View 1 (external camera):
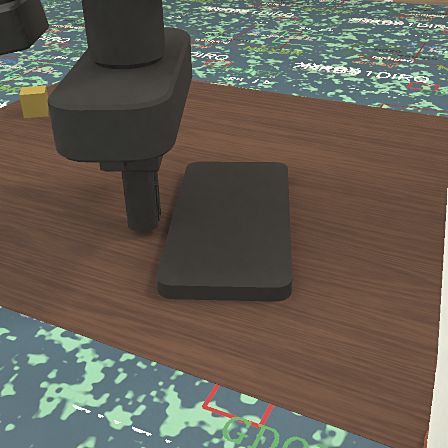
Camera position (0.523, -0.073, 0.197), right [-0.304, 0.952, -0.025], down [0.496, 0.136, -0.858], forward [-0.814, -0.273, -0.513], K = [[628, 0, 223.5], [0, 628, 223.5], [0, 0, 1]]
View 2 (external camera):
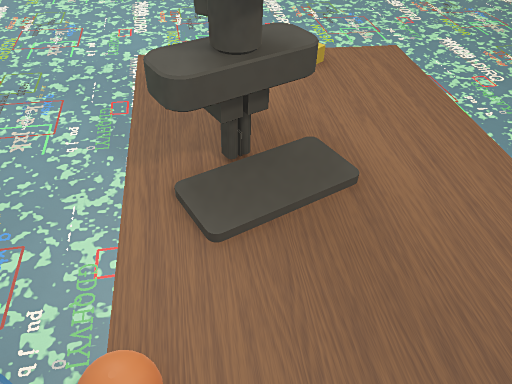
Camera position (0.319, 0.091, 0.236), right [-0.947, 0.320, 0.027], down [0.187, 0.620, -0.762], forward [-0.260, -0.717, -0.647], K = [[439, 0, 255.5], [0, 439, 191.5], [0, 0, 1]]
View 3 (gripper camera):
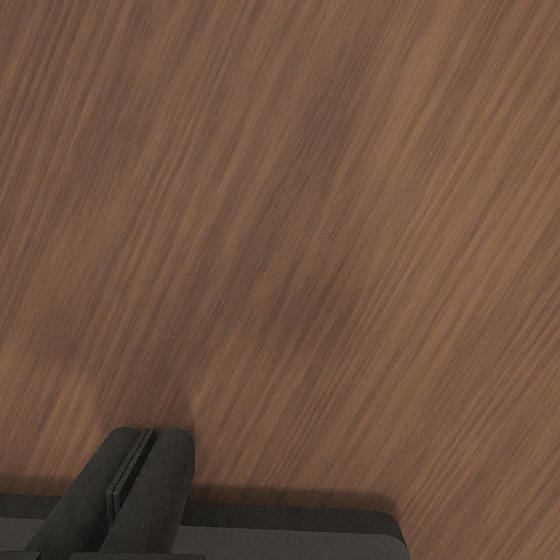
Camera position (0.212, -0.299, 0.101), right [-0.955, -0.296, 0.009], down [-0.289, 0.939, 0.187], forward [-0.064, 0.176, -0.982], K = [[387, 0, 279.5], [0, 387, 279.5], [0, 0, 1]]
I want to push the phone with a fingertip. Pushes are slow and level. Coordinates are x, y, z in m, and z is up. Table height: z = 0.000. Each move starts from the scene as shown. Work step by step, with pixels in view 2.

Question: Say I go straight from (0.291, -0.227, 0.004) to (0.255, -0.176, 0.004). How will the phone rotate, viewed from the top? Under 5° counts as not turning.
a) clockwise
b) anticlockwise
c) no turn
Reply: Center of mass: (269, 182)
Path: (163, 162) to (217, 190)
Looking along the push, its line passes 0.034 m right of the center of mass.
Pushing on the right turns it counterclockwise.
Answer: b

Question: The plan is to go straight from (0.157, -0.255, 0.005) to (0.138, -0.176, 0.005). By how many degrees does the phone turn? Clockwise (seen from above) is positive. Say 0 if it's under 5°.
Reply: Center of mass: (269, 182)
Path: (292, 122) to (346, 165)
Looking along the push, its line passes 0.072 m left of the center of mass.
Pushing on the left turns it clockwise.
Answer: 31

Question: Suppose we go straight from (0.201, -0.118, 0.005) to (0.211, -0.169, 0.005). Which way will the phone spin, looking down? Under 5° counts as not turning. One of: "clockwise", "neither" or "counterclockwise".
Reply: Center of mass: (269, 182)
Path: (306, 223) to (271, 185)
The line of the push goes through the center of mass.
That leaves almost no lever to turn it.
Answer: neither

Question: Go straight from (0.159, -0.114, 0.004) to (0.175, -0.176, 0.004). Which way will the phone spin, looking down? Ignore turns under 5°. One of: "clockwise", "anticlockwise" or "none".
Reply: Center of mass: (269, 182)
Path: (358, 216) to (307, 172)
Looking along the push, its line passes 0.036 m right of the center of mass.
Pushing on the right turns it counterclockwise.
Answer: anticlockwise

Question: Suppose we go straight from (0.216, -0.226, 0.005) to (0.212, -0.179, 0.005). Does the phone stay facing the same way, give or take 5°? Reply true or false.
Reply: Center of mass: (269, 182)
Path: (245, 148) to (266, 178)
The line of the push goes through the center of mass.
That leaves almost no lever to turn it.
Answer: true
